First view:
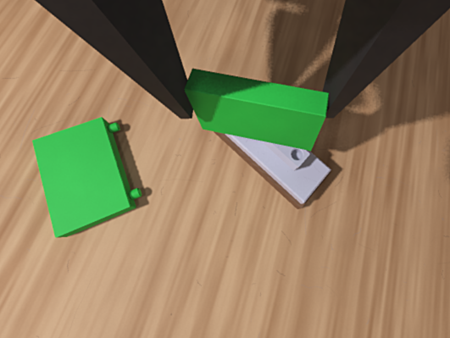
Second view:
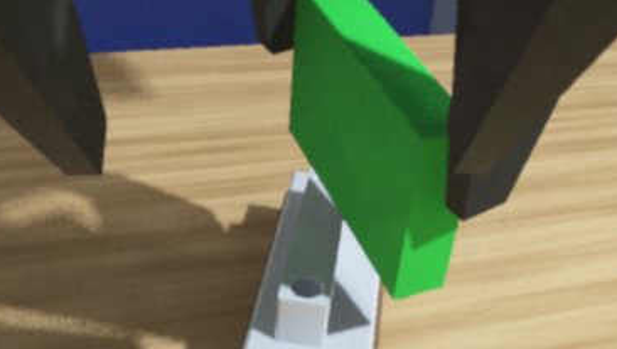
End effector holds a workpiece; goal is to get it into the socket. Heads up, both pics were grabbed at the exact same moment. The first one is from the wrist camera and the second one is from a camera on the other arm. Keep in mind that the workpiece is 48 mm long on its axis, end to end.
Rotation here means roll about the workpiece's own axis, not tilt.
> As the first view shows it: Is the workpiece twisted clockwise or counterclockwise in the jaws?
clockwise

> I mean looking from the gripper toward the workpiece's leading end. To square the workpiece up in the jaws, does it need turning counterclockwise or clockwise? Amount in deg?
counterclockwise, 12.5°

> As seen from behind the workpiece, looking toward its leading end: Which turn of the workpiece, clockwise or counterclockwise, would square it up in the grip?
counterclockwise
